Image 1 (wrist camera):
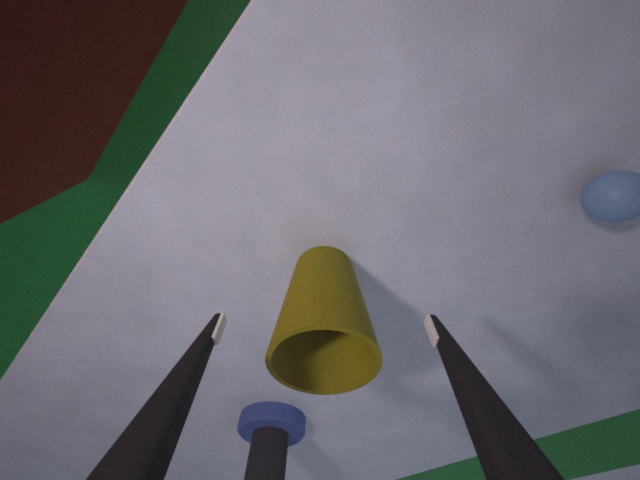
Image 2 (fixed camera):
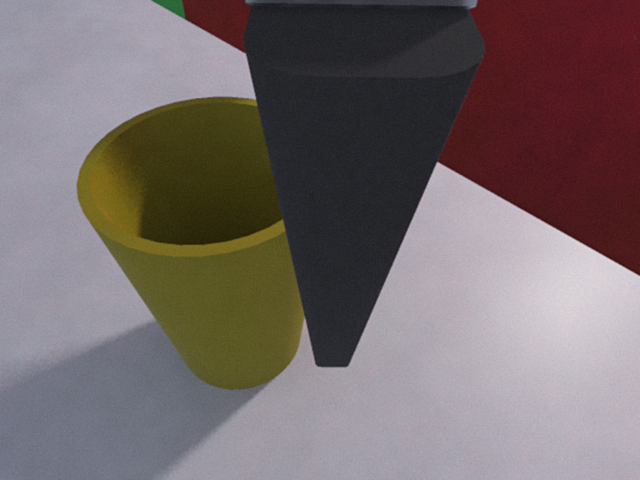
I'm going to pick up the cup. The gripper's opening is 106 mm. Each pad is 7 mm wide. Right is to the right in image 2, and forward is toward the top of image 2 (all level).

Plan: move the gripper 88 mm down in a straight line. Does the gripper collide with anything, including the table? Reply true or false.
true
